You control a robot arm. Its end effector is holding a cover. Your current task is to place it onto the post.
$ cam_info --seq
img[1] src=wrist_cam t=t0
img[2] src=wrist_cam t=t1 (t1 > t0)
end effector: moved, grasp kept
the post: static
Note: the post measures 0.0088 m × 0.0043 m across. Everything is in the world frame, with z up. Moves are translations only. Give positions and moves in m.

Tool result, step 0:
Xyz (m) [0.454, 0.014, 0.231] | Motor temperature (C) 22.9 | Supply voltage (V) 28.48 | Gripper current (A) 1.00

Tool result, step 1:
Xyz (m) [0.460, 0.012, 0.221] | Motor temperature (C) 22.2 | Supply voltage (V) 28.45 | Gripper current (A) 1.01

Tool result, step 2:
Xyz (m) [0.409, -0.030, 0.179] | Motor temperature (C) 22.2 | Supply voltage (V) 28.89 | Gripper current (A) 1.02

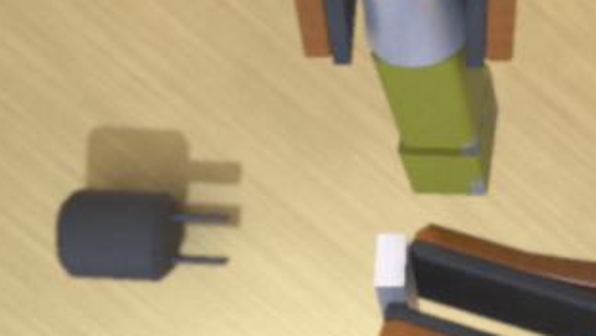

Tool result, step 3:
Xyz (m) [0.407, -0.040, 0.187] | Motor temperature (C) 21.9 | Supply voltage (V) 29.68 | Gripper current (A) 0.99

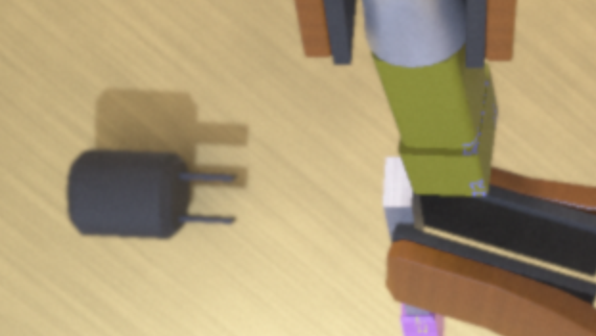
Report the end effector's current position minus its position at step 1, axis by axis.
[-0.053, -0.052, -0.034]
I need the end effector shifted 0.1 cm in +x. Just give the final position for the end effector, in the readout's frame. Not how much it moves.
[0.408, -0.040, 0.187]
